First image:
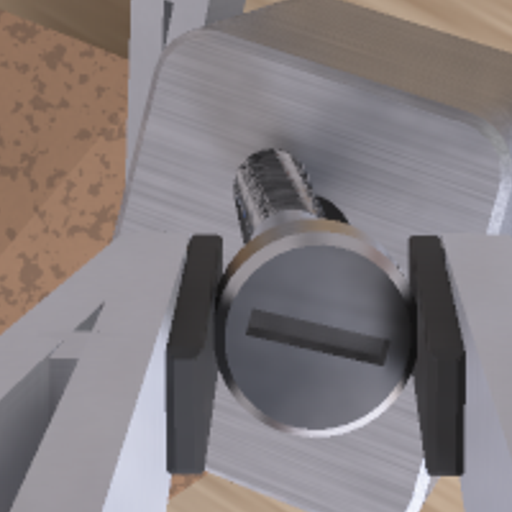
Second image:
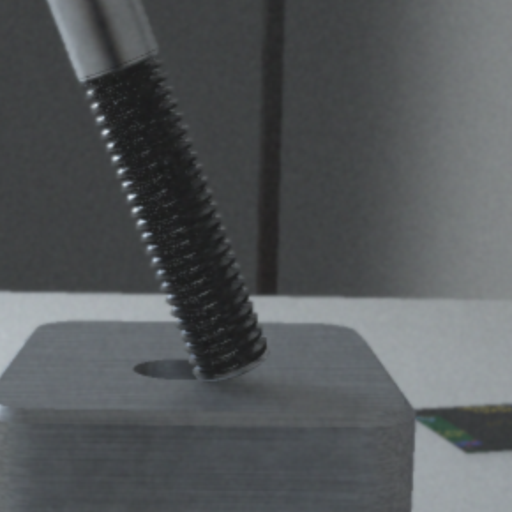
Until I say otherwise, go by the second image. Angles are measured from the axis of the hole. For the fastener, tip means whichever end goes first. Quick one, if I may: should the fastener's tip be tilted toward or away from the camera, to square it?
Toward

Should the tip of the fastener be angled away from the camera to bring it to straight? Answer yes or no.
no

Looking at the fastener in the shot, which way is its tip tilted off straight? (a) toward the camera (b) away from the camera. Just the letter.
b

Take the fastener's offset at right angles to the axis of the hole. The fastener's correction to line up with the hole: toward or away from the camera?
Away

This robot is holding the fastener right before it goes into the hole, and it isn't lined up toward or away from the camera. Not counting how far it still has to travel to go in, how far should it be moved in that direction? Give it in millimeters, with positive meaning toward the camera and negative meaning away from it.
-3.6 mm

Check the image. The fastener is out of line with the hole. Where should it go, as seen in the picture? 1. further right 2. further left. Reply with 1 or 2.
2

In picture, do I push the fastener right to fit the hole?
No

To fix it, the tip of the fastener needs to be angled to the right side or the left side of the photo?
It needs to be angled to the left side.
